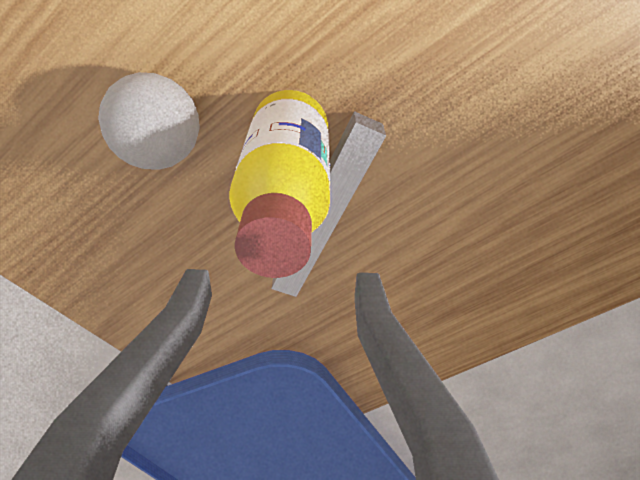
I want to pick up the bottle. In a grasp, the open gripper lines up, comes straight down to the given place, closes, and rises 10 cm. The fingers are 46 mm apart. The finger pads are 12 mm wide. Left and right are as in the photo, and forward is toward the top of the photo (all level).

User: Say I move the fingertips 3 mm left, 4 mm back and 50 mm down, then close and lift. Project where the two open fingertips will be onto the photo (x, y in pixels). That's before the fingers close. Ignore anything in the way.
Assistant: (228, 209) and (340, 212)

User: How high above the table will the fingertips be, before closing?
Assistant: 87 mm

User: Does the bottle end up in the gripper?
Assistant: Yes
